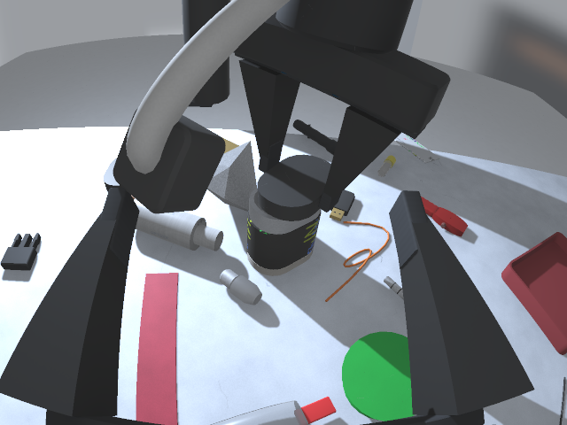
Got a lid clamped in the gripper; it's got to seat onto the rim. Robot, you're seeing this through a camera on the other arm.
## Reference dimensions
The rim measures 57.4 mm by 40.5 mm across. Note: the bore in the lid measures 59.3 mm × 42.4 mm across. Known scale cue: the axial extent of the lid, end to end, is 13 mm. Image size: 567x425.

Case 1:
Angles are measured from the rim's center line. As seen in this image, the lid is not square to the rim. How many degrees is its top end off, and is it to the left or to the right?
4 degrees, to the left
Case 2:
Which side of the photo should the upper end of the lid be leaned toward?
The right.
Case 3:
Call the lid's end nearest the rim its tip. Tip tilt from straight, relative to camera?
2° away from the camera.
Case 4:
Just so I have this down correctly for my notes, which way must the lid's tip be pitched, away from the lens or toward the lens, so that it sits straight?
Toward
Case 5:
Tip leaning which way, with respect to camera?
Away from the camera.
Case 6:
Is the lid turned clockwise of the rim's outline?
No.
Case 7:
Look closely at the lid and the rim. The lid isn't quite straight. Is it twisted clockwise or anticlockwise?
anticlockwise
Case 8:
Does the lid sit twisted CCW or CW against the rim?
It sits twisted 14° CCW.
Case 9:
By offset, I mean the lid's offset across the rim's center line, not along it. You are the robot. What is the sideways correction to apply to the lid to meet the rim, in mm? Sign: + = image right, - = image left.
-7.5 mm
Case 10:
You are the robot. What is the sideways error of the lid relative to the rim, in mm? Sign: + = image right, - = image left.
+7.5 mm
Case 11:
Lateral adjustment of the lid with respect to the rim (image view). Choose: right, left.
Left
